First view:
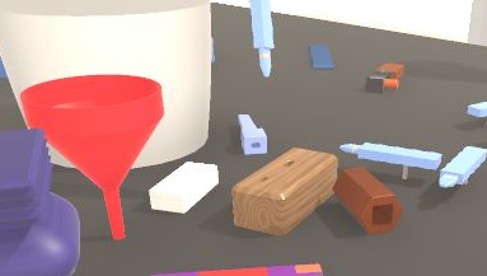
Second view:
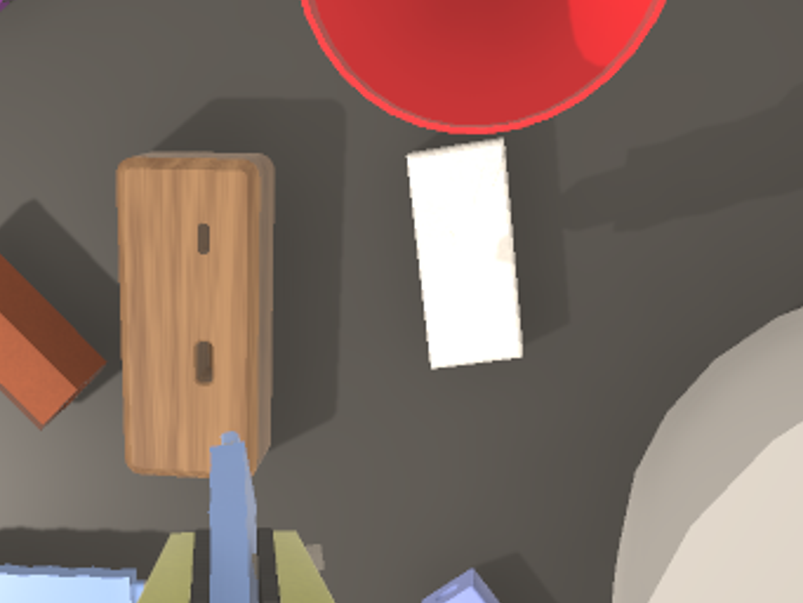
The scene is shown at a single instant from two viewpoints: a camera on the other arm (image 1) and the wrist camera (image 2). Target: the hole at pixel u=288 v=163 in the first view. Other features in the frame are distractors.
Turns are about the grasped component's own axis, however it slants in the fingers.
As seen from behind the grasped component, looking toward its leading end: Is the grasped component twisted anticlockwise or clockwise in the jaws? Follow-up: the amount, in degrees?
9° anticlockwise

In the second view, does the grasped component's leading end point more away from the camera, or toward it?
Away
